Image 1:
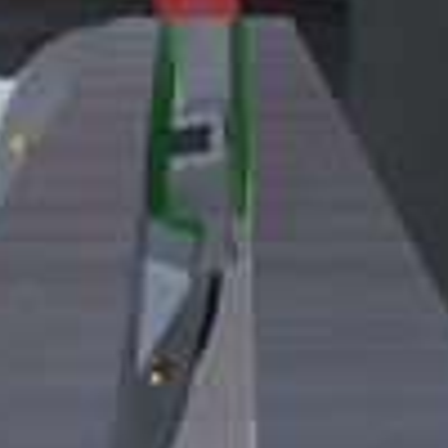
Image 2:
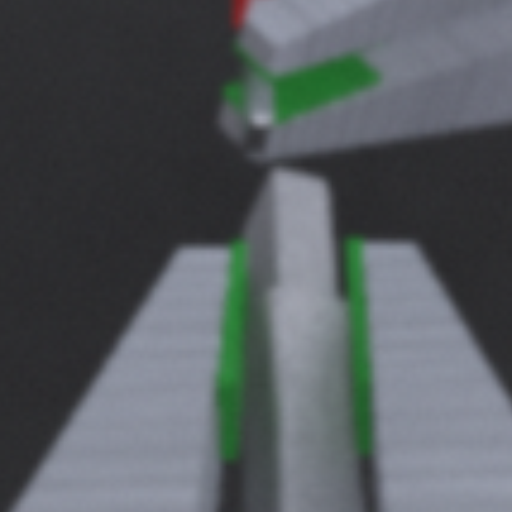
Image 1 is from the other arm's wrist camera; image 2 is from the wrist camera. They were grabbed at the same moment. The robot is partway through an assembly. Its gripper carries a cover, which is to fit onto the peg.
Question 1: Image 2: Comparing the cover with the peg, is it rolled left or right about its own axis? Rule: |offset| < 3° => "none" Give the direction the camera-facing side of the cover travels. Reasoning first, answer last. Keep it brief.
Across its leading end, its midline runs from (258, 197) to (311, 211)
Matched to the peg, that would run from (257, 201) to (312, 208)
So it's rolled about 9° right
=> right

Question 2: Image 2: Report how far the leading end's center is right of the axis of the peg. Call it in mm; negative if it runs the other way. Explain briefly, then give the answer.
Leading end at (285, 204), peg at (257, 138)
Gap along the axis ≈ 14.5 mm
Pushed straight on, it lands at (282, 128)
Its miss has a component of 24.8 px right
Scale that way ≈ 7.29 px/mm
Offset = 24.8 / 7.29 = 3.4 mm
=> 3.4

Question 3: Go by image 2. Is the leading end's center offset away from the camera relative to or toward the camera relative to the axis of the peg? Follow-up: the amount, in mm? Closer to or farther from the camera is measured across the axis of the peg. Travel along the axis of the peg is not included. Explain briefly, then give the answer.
Image 2: leading end at (285, 204), peg at (257, 138)
Image 1: leading end at (188, 140), peg at (204, 84)
Let g be the gap along the axis, d the offset away from image 2's camera, and s the offset to the right in image 2
s ≈ 3.4 mm
In image 2 it looks 8.1 mm out along the axis: 0.66 g + 0.76 d - 0.01 s = 8.1
In image 1 it looks -2.7 mm across the axis (right is positive): 0.95 d - 0.31 s = -2.7
Solving: g = 14.3 mm, d = -1.7 mm
=> toward, 1.7 mm

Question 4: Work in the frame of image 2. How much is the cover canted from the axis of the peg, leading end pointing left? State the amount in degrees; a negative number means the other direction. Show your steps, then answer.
Leading end at (285, 204)
30 mm back along its center line: (297, 409)
If it were straight, that would be at (293, 410)
The difference has a component of 3.9 px right
At about 9.49 px/mm, that's 3.9 / 9.49 = 0.4 mm
Its tail end leans asin(0.4 / 30) = 1° that way, so its leading end points left
=> 1

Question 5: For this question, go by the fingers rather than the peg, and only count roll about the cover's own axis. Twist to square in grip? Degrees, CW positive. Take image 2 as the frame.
-23°

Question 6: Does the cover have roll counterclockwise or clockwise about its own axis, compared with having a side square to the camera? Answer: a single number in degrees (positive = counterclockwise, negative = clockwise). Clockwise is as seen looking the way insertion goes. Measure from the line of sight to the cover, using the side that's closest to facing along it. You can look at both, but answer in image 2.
-24
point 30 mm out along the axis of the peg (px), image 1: (208, 150)
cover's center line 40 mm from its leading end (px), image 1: (194, 214)
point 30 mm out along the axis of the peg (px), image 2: (259, 313)
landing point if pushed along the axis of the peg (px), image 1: (184, 107)
